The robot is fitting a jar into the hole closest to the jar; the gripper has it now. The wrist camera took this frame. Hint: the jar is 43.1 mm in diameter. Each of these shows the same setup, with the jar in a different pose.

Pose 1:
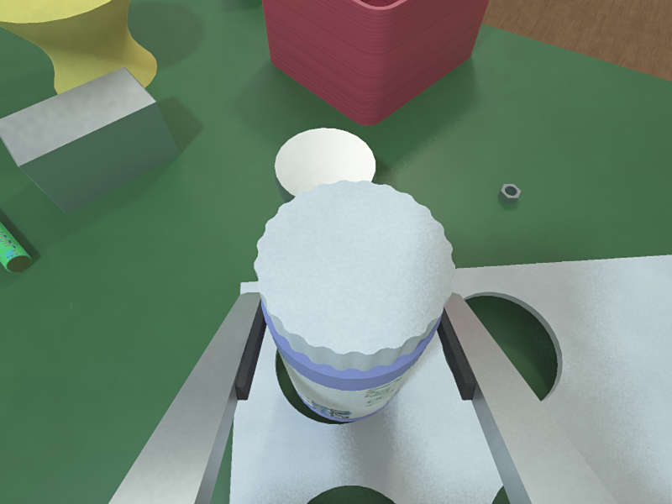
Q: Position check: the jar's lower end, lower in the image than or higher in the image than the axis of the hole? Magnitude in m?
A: lower, 0.0018 m
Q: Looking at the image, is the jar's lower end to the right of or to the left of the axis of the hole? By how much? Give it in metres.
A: right, 0.0038 m
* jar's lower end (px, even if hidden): (345, 362)
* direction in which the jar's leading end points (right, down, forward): [0.00, 0.51, 0.86]

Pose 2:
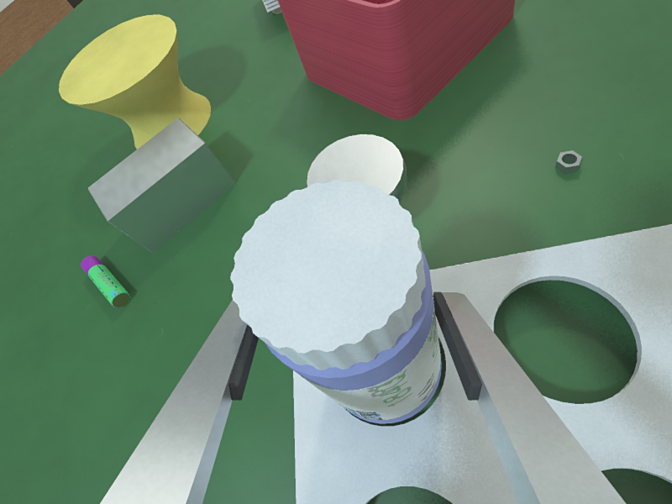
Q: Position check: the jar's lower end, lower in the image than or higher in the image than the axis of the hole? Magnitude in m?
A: lower, 0.0024 m
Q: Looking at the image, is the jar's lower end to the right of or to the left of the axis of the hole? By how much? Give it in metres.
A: right, 0.0006 m
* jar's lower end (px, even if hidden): (383, 363)
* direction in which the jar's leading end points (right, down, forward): [0.26, 0.51, 0.82]

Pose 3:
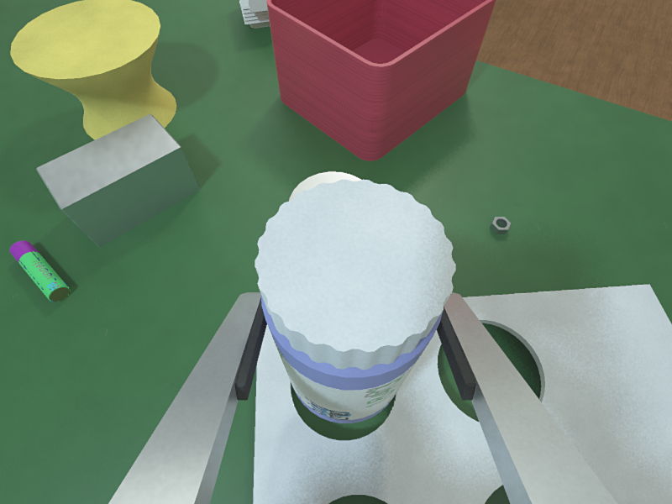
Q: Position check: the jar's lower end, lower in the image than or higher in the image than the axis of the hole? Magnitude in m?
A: higher, 0.0006 m
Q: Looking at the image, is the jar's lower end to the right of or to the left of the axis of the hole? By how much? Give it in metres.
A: right, 0.0001 m
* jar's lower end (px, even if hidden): (345, 363)
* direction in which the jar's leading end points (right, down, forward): [0.00, 0.52, 0.85]

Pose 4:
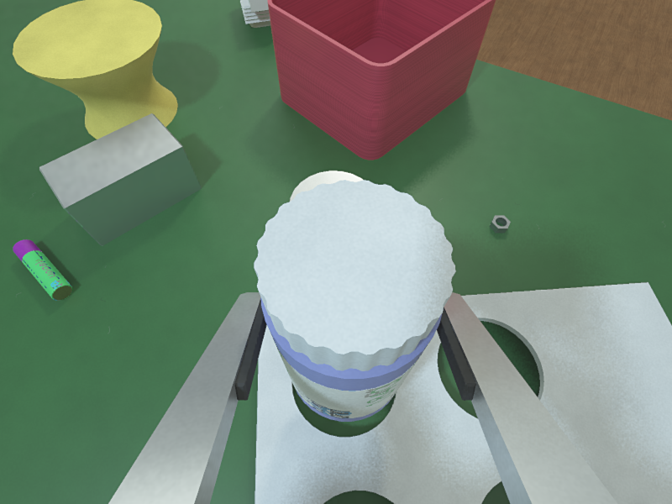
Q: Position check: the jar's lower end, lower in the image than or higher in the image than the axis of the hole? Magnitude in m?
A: 0.0000 m
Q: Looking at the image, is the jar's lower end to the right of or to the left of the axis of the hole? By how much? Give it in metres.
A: 0.0000 m
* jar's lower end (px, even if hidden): (345, 362)
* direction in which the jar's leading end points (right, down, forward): [0.00, 0.51, 0.86]

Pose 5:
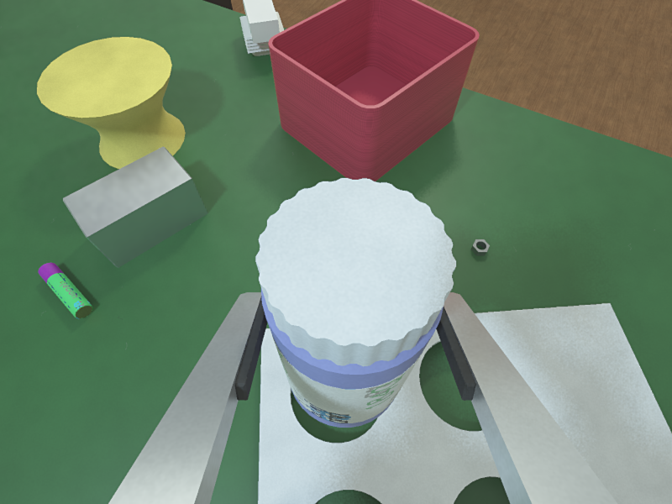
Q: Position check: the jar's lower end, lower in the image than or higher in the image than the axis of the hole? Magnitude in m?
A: lower, 0.0020 m
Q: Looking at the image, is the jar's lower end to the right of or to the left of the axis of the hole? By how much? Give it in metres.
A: right, 0.0028 m
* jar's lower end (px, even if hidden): (344, 367)
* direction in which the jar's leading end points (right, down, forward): [-0.01, 0.55, 0.84]

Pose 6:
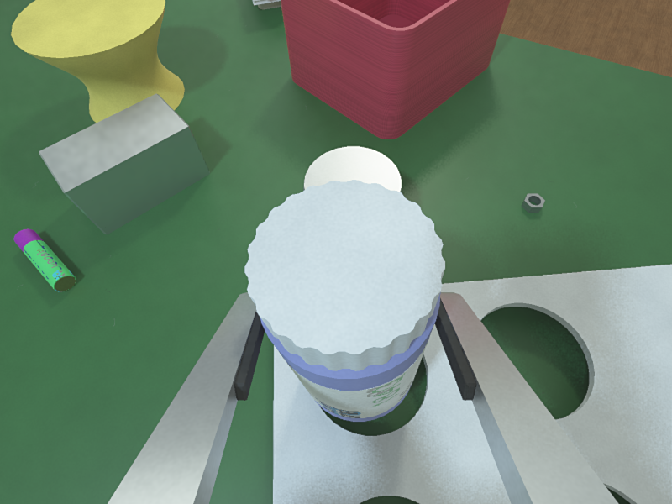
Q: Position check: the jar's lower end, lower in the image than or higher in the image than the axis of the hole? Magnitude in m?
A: higher, 0.0012 m
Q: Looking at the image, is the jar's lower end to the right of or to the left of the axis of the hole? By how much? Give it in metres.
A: left, 0.0046 m
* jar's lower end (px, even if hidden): (357, 362)
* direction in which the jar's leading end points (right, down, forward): [0.09, 0.51, 0.86]

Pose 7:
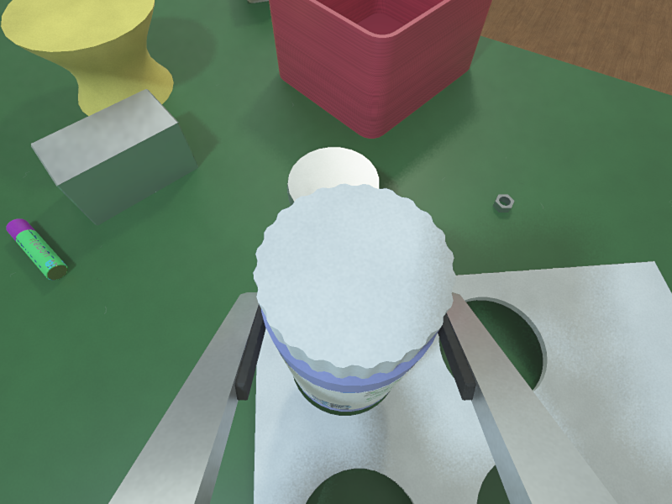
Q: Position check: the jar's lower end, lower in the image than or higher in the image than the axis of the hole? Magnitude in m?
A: lower, 0.0031 m
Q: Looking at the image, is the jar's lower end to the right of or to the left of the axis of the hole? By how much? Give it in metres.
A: 0.0000 m
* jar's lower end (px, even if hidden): (345, 352)
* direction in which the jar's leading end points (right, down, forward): [0.00, 0.45, 0.89]

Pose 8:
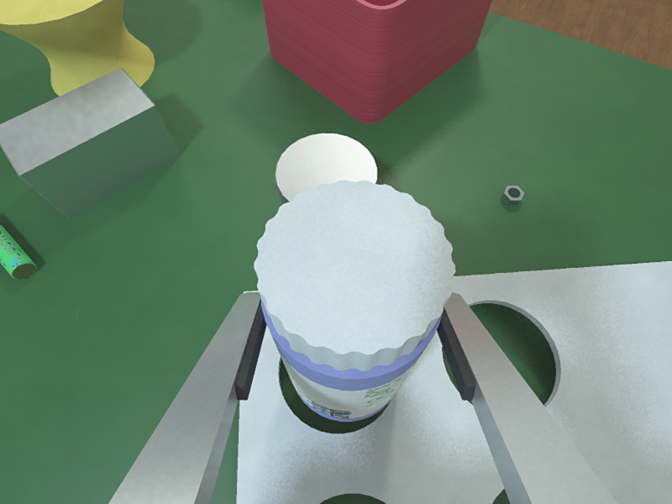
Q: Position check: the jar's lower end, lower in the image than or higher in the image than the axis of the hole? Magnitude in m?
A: higher, 0.0012 m
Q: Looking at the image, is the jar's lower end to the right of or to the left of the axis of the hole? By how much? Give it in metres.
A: right, 0.0031 m
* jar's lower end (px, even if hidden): (345, 362)
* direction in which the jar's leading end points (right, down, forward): [0.00, 0.51, 0.86]
